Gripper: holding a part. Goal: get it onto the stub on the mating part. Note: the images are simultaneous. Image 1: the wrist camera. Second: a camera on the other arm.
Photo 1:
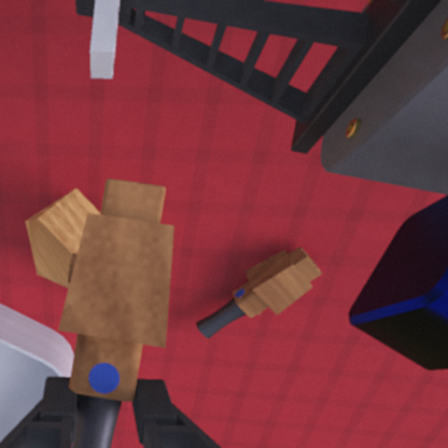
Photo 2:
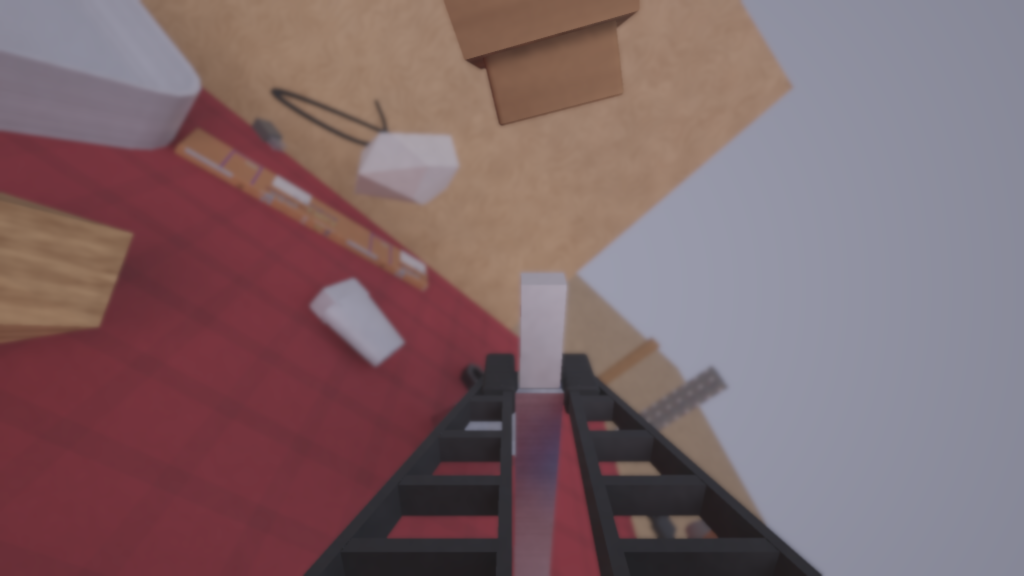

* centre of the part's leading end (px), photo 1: [133, 190]
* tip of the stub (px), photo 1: [101, 65]
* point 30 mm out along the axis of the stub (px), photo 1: [90, 179]
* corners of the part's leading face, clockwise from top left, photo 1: [106, 177], [166, 186], [156, 200], [105, 193]
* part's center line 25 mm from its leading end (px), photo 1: [115, 298]
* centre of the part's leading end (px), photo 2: [557, 110]
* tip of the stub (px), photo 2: [543, 278]
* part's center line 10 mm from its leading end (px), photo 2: [543, 29]
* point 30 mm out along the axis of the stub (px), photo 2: [549, 117]
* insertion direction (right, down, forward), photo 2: [0.00, 0.88, 0.48]
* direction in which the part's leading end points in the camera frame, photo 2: [0.23, 0.89, 0.40]
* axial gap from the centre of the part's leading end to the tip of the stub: 32 mm
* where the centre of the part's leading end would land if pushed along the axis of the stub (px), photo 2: [548, 304]
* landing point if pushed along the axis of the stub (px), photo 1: [143, 66]
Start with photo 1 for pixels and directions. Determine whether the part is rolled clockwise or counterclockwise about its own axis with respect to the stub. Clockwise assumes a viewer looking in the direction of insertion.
clockwise
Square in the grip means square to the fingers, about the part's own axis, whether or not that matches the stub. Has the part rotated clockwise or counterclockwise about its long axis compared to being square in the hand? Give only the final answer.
counterclockwise
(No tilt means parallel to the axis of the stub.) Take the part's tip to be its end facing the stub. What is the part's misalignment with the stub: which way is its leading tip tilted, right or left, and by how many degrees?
Right, 4 degrees
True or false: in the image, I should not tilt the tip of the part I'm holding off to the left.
False
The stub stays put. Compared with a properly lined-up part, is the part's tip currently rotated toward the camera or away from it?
The tip is rotated 14° toward the camera.
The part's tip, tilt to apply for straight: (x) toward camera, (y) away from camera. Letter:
y
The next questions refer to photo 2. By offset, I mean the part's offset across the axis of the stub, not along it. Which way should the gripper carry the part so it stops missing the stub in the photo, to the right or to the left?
It should carry it to the left.
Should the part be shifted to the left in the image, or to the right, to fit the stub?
It should be shifted to the left.
